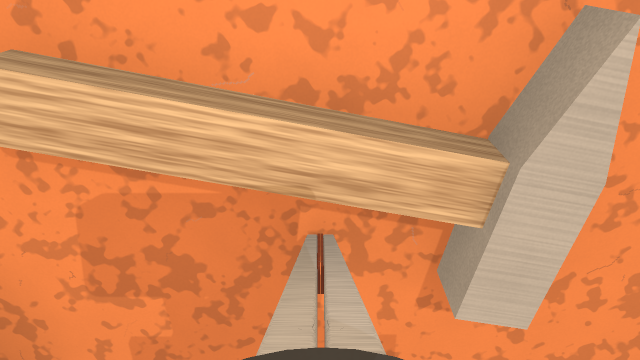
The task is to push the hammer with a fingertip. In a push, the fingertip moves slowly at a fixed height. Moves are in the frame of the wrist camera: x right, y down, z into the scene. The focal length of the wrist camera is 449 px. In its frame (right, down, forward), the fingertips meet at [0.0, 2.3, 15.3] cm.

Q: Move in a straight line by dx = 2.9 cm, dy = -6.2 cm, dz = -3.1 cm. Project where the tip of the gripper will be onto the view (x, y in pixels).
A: [428, 37]

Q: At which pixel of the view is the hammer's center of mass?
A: [497, 197]

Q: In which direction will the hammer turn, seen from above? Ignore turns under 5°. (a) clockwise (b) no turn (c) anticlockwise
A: a

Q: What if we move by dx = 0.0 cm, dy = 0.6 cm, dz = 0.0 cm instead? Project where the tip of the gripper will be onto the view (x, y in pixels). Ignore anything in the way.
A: [320, 263]
